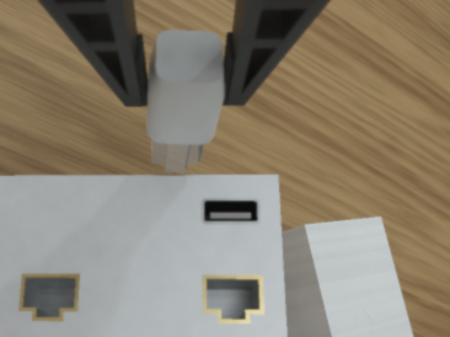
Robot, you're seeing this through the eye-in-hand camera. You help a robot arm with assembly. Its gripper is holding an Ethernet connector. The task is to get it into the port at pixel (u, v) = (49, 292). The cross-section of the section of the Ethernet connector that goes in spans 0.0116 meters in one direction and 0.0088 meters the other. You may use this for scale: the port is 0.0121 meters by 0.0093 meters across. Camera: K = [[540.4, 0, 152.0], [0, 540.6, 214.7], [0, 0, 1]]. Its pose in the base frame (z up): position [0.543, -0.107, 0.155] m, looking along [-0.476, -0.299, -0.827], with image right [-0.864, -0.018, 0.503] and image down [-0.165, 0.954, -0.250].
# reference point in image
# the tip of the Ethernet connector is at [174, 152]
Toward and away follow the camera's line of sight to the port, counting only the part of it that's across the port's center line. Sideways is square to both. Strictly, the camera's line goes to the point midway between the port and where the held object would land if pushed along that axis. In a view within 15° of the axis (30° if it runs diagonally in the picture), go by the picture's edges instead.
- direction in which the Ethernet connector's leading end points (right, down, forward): [-0.04, 0.41, 0.91]
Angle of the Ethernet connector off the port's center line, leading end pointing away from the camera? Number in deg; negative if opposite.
-4
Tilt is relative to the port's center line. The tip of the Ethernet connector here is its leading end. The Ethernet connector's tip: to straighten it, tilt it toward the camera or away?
Away, by 4°.
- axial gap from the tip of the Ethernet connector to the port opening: 2.8 mm
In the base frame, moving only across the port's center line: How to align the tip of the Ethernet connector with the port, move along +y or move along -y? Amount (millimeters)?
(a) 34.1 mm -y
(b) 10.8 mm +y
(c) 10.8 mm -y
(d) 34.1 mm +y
d
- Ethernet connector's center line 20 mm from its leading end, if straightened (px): [173, 113]
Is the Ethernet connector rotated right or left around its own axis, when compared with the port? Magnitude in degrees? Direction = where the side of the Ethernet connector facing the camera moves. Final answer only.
0 deg
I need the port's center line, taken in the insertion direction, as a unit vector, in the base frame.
[-0.55, 0.00, -0.83]
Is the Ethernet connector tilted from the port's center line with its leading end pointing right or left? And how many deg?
8 deg left
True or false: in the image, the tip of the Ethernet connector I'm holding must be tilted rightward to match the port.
True
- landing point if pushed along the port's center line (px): [175, 157]
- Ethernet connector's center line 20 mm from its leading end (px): [182, 103]
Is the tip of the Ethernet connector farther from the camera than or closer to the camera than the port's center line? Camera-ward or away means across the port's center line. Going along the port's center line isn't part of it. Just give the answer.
farther
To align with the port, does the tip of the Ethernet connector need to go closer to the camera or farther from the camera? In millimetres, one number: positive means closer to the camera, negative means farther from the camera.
18.9
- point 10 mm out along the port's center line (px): [38, 284]
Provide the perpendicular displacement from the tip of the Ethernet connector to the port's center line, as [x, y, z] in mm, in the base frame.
[24.4, 34.1, -16.1]
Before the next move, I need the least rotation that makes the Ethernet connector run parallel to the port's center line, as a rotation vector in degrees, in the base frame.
[-6, 5, 4]
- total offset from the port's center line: 44.9 mm
